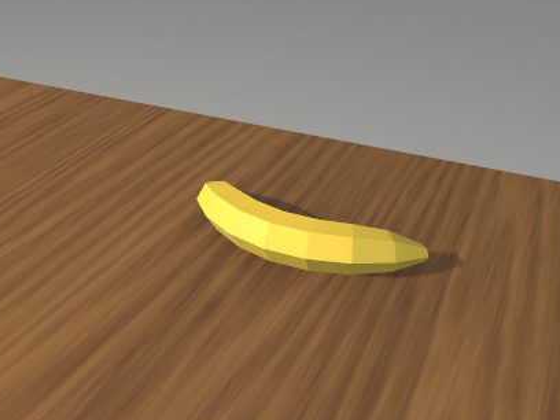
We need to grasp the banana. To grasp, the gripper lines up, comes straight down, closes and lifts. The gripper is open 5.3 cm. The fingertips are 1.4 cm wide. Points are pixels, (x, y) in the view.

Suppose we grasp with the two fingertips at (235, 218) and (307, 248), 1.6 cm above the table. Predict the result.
A finger hits the banana on the way in.
